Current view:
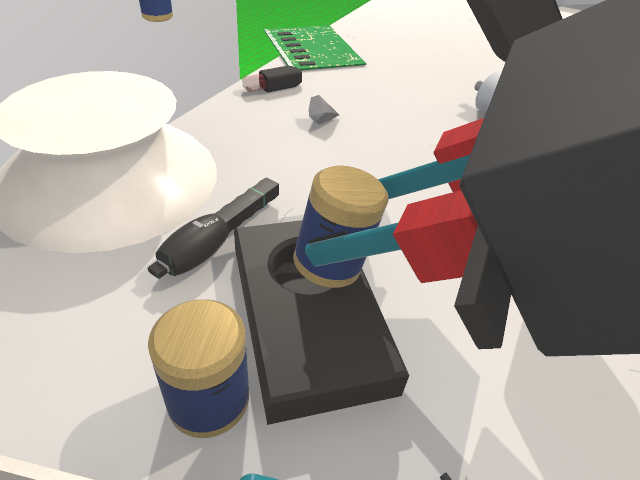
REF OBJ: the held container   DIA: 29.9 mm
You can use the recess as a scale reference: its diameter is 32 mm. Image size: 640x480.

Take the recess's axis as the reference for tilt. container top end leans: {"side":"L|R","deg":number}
{"side":"R","deg":9}
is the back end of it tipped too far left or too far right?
right
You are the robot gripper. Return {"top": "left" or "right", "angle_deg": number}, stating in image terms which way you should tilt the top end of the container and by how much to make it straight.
{"top": "left", "angle_deg": 9}
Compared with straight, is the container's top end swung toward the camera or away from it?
The top end is swung away from the camera.
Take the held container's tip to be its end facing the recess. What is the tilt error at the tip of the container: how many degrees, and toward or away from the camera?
3° toward the camera
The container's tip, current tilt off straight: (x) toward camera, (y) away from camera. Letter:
x
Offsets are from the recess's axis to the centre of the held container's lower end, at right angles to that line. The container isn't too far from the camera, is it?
No, it isn't.
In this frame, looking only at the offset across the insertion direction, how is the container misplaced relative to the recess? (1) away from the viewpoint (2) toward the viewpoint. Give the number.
2
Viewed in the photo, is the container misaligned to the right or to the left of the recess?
Right
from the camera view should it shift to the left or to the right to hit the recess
to the left
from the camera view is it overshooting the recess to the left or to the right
to the right
